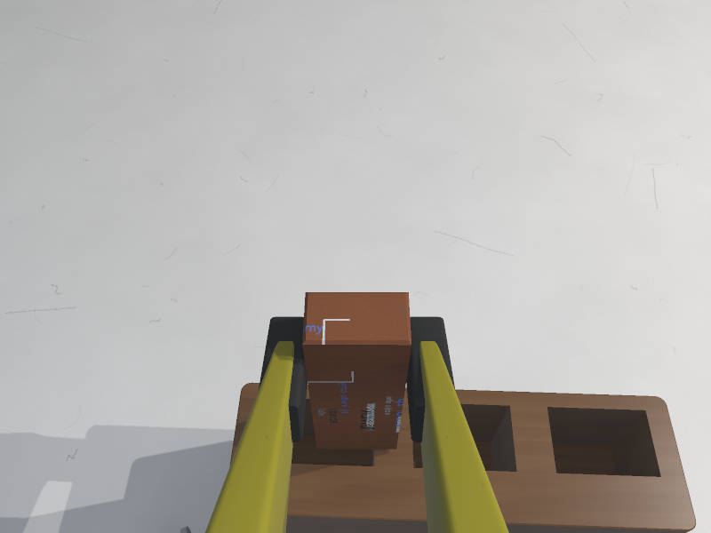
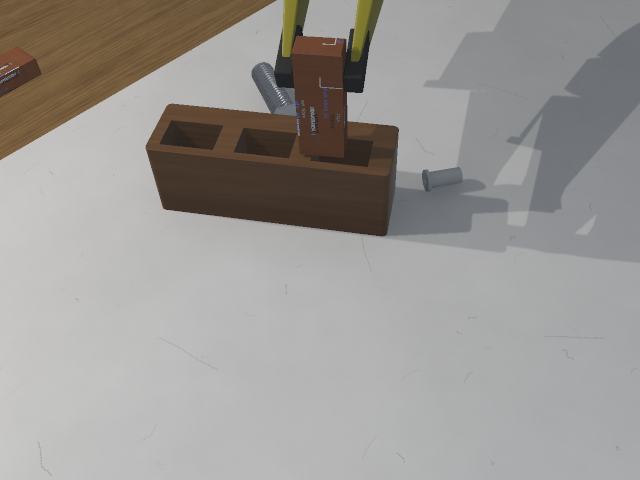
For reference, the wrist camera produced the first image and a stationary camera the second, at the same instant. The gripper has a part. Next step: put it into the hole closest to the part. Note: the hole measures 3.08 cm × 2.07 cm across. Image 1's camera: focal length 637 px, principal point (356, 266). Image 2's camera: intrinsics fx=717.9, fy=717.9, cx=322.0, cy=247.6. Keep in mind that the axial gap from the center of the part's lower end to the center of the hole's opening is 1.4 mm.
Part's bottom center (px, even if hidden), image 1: (356, 427)
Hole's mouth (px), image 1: (324, 431)
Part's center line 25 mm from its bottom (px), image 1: (356, 392)
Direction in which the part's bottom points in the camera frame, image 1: [0.00, 0.59, 0.81]
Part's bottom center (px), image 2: (323, 148)
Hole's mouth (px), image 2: (342, 150)
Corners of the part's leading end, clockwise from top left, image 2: (305, 138), (346, 141), (343, 157), (301, 154)
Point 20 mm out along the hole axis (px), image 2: (341, 121)
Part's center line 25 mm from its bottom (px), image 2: (322, 111)
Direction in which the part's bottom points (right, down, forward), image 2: [0.04, 0.63, 0.78]
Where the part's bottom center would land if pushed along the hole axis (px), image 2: (324, 150)
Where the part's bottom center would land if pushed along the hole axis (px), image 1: (356, 429)
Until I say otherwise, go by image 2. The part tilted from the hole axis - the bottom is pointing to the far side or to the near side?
Far side
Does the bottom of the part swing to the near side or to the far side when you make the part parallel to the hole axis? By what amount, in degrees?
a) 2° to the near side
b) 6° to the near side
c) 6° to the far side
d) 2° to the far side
a
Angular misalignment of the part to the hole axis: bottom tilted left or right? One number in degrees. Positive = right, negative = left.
0
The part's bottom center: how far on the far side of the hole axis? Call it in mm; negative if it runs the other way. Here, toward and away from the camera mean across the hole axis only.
+1.1
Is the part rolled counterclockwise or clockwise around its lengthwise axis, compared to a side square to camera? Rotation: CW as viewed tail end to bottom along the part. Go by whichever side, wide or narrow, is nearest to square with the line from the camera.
Clockwise
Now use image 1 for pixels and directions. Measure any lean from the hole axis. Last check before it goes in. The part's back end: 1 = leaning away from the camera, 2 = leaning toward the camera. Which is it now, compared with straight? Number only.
1
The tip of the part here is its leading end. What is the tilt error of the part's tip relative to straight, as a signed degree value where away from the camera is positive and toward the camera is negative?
-2°
